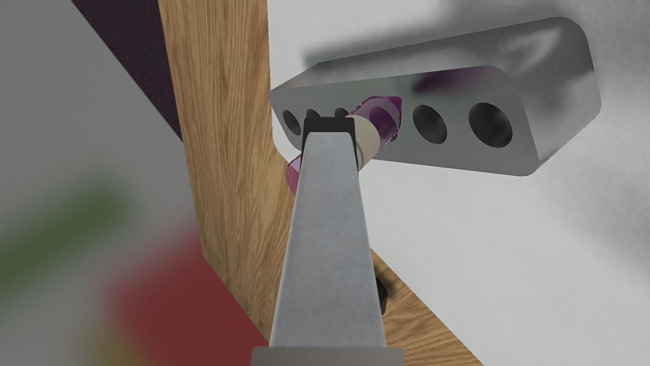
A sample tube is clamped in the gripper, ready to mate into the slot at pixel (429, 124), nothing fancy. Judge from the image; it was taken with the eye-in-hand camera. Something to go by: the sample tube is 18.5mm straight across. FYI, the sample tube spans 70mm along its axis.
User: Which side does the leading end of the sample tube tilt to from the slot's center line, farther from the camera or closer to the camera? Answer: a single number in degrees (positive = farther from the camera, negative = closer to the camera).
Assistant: 21
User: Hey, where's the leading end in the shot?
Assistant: (397, 101)
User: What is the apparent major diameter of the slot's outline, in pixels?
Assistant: 45
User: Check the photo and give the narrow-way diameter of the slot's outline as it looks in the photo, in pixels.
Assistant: 27
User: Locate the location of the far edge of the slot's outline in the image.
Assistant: (418, 131)
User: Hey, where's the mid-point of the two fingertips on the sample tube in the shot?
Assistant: (328, 159)
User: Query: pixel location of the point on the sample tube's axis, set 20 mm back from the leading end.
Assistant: (376, 120)
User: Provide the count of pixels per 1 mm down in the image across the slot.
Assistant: 2.3
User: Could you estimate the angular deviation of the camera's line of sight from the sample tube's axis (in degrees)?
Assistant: 35
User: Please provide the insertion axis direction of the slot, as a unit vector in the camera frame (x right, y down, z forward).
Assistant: [0.75, -0.53, 0.39]
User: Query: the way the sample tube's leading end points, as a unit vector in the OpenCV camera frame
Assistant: [0.53, -0.51, 0.68]
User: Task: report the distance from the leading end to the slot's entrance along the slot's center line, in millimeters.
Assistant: 5.1
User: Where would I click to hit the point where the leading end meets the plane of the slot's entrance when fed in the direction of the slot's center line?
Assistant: (405, 95)
